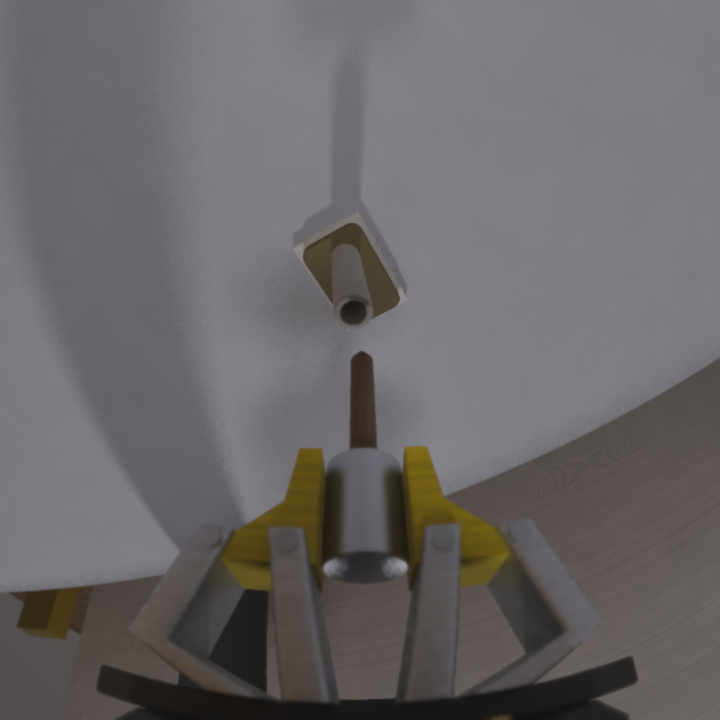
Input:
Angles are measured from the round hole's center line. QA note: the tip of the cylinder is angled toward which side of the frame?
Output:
Right

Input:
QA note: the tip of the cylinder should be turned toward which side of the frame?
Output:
Left

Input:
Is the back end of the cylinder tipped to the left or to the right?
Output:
left

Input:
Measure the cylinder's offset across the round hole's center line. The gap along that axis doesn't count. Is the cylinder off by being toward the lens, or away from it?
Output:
Away from the lens, 11 mm.

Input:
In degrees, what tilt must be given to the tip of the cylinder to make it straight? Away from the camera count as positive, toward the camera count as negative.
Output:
+4°

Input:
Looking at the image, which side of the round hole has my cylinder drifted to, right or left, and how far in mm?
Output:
Right, 1 mm

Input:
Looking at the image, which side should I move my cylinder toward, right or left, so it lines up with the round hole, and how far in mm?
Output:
Left, 1 mm

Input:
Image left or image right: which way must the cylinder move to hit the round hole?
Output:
Image left
